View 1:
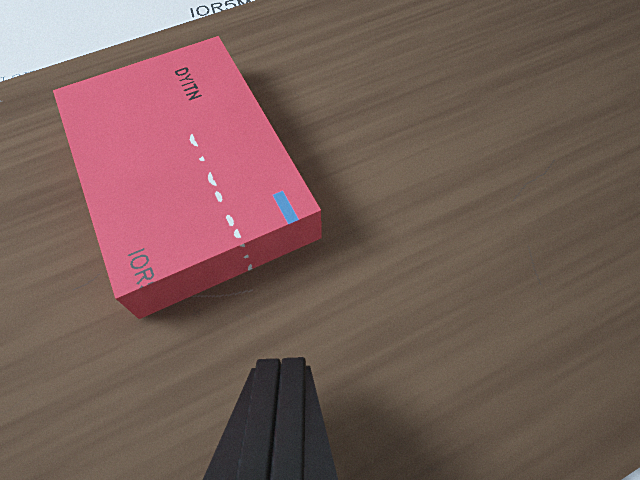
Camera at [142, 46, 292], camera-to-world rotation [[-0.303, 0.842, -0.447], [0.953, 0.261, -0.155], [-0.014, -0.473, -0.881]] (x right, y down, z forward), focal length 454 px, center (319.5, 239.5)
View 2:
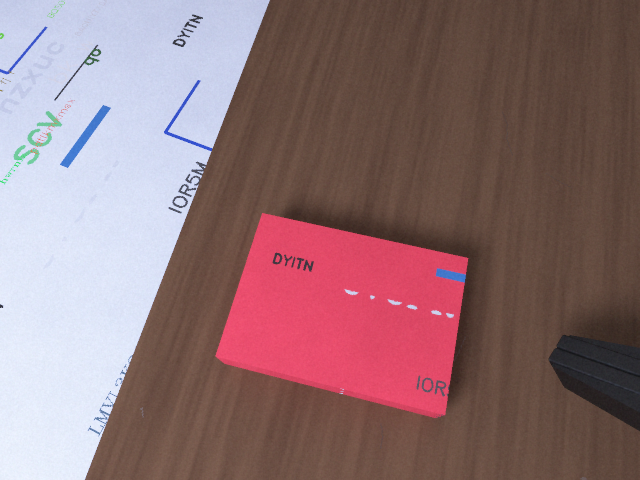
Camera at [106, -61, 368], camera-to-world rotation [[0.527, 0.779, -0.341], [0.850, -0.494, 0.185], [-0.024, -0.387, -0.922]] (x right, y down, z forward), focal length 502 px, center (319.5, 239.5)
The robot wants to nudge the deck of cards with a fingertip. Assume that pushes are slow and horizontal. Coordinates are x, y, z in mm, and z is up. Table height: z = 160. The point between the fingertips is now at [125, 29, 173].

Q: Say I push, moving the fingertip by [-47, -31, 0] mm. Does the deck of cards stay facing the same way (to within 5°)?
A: No.

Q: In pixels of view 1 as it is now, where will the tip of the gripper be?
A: [239, 207]
